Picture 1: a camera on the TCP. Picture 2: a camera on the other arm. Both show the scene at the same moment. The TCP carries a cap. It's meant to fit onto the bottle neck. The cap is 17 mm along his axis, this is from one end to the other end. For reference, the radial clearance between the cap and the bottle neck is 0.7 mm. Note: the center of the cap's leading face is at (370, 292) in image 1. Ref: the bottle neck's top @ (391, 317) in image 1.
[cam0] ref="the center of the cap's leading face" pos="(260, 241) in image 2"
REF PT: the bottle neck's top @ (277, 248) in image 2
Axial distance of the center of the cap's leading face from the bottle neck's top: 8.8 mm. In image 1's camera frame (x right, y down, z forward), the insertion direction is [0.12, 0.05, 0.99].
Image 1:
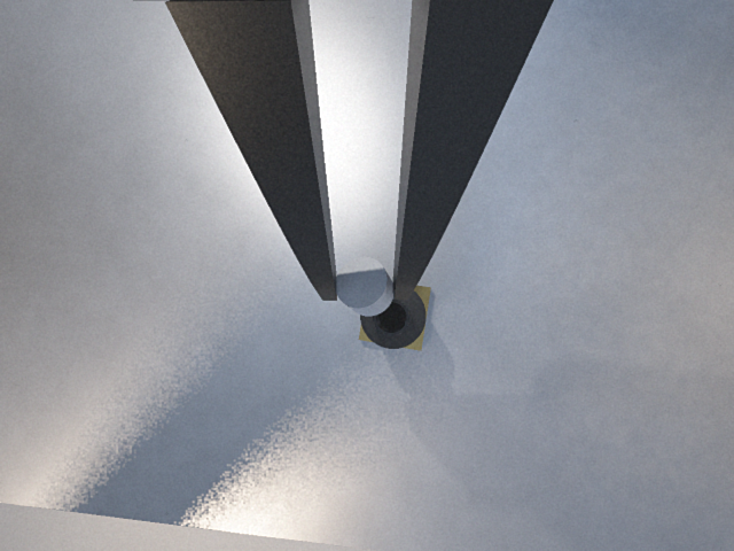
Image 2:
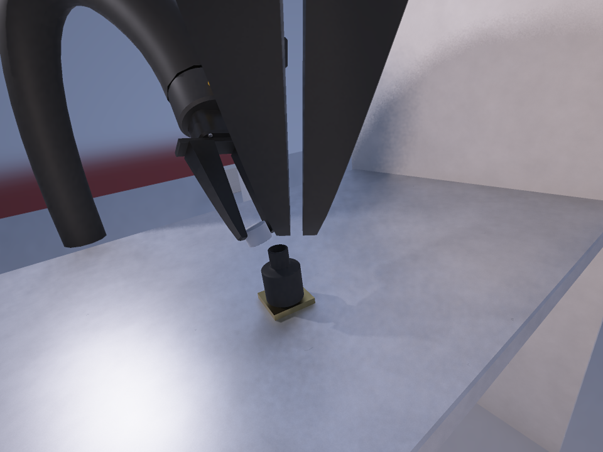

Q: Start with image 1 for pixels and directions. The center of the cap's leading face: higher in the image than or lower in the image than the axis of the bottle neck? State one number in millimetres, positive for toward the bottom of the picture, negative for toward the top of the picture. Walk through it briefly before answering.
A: Leading end at (370, 292), bottle neck at (391, 317)
Gap along the axis ≈ 8.8 mm
Pushed straight on, it lands at (371, 292)
Its miss has a component of 24.5 px toward the top of the picture
Scale that way ≈ 1.75 px/mm
Offset = 24.5 / 1.75 = 14.0 mm
Final answer: -14.0
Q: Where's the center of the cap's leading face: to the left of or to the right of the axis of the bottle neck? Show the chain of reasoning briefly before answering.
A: Leading end at (370, 292), bottle neck at (391, 317)
Gap along the axis ≈ 8.8 mm
Pushed straight on, it lands at (371, 292)
Its miss has a component of 19.1 px to the left
Scale that way ≈ 1.74 px/mm
Offset = 19.1 / 1.74 = 11.0 mm
Final answer: Left
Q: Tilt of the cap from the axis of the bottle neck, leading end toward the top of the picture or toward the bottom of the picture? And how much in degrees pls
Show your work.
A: Leading end at (370, 292)
10 mm back along its center line: (364, 286)
If it were straight, that would be at (368, 291)
The difference has a component of 5.2 px toward the top of the picture
At about 1.94 px/mm, that's 5.2 / 1.94 = 2.7 mm
Its back end leans asin(2.7 / 10) = 16° that way, so its leading end points toward the bottom of the picture
Final answer: Down, 16 deg
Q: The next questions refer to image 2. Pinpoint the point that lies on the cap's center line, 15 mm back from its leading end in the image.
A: (254, 228)
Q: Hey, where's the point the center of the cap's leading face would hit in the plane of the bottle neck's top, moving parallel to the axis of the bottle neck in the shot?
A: (262, 248)
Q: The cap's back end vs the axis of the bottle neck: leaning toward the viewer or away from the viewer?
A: Away
